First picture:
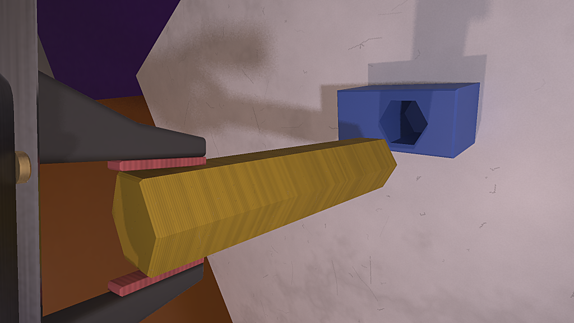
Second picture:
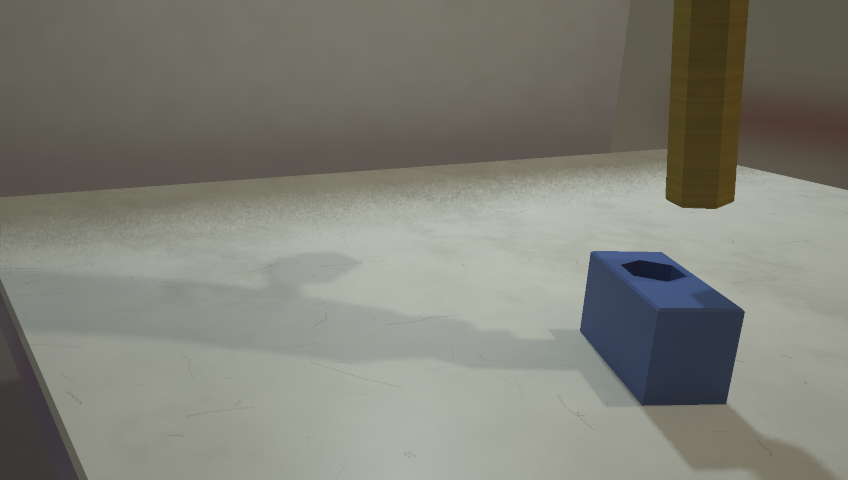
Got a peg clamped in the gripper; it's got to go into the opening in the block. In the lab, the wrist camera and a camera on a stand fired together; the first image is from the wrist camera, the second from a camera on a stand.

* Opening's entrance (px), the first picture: (402, 122)
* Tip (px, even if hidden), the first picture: (371, 161)
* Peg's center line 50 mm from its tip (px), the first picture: (315, 176)
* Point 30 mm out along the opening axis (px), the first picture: (378, 131)
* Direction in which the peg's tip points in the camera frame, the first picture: [0.68, -0.13, 0.72]
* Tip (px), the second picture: (699, 201)
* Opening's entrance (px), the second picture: (653, 270)
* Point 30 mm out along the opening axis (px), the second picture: (663, 208)
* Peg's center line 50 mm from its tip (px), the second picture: (705, 90)
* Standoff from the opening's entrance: 34.1 mm
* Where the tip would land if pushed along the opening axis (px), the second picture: (686, 271)
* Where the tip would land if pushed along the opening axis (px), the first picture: (399, 148)

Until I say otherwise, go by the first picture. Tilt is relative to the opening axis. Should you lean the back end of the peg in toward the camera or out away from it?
away

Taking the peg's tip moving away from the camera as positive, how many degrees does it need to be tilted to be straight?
-3.4°

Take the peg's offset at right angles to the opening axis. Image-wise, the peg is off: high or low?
Low

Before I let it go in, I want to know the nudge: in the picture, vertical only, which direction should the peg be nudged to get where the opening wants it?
Up

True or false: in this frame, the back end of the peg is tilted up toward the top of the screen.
True

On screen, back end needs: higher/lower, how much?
Lower, 6.0°

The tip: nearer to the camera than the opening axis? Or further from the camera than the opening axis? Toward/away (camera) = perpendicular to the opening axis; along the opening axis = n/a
Further

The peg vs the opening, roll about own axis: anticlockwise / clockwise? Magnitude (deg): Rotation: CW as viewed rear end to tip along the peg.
Anticlockwise, 1.6 degrees

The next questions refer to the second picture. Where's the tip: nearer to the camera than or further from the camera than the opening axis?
Further

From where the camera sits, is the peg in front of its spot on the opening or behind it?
behind
